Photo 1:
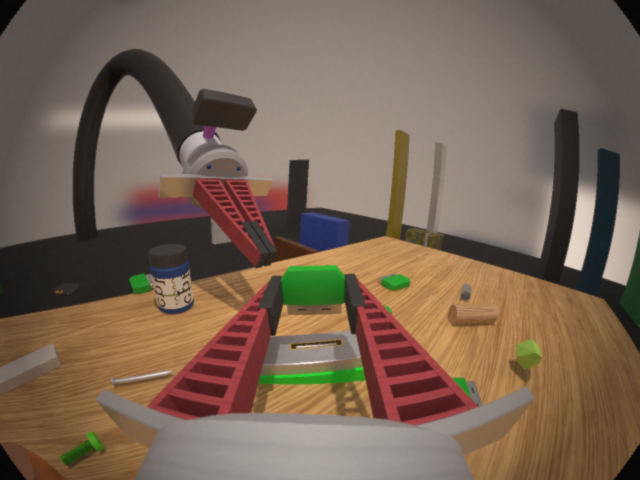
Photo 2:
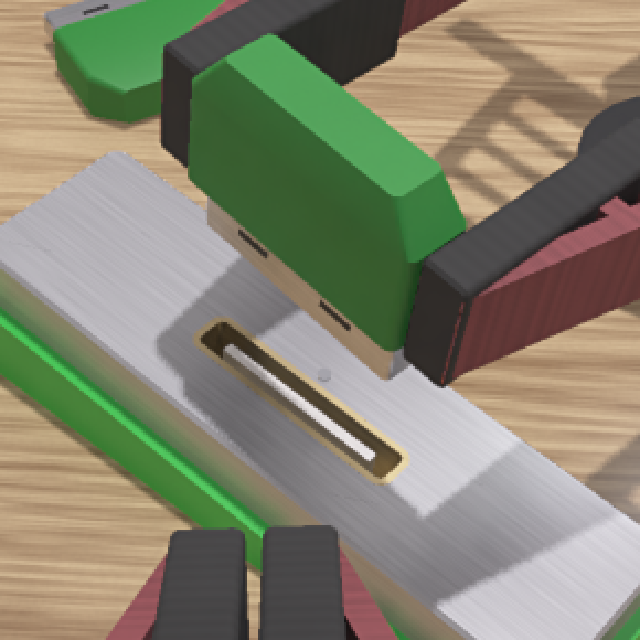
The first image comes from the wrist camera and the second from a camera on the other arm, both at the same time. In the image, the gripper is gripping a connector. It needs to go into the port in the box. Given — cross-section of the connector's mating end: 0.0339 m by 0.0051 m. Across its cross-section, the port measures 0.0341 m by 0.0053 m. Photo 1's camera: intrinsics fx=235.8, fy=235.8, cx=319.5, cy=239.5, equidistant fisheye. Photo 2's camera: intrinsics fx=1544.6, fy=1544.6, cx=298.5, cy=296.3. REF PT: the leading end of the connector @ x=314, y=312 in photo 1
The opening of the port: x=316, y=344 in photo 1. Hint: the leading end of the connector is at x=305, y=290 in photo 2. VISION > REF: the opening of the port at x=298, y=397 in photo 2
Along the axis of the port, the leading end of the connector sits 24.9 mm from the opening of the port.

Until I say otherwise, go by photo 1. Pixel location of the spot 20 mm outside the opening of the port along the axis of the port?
x=315, y=321
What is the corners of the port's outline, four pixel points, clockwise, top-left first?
x=291, y=344, x=340, y=339, x=342, y=344, x=291, y=349
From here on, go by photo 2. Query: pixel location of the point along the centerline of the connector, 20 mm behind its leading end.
x=321, y=179
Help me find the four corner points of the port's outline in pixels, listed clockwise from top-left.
x=196, y=339, x=222, y=319, x=405, y=458, x=381, y=481
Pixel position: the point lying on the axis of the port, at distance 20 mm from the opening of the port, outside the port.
x=312, y=305
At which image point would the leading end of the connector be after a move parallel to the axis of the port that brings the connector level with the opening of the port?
x=288, y=406
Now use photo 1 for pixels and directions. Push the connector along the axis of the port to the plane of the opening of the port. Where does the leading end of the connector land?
x=316, y=342
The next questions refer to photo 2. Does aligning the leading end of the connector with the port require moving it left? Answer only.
No
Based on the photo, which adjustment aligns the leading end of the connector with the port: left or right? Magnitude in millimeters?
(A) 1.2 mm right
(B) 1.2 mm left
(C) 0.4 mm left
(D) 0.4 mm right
A
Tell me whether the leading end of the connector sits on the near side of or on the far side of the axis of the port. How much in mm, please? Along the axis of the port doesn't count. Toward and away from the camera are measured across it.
1.9 mm to the near side
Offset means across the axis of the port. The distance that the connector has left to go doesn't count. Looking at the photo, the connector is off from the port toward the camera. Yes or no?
Yes
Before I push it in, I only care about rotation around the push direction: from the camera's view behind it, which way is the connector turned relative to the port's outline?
Clockwise
